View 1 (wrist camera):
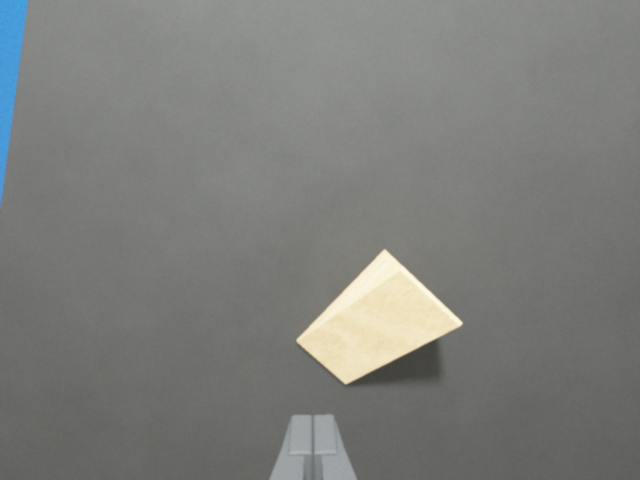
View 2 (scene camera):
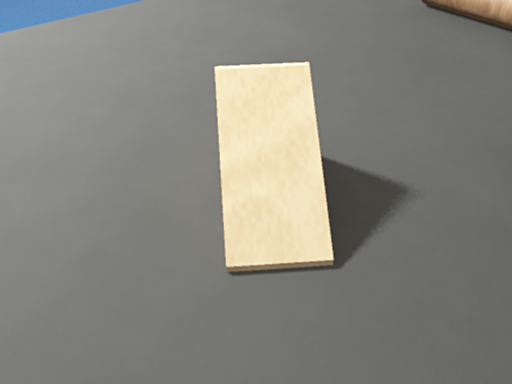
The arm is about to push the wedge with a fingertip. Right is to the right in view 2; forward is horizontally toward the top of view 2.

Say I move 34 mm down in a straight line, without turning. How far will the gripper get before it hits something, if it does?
All the way
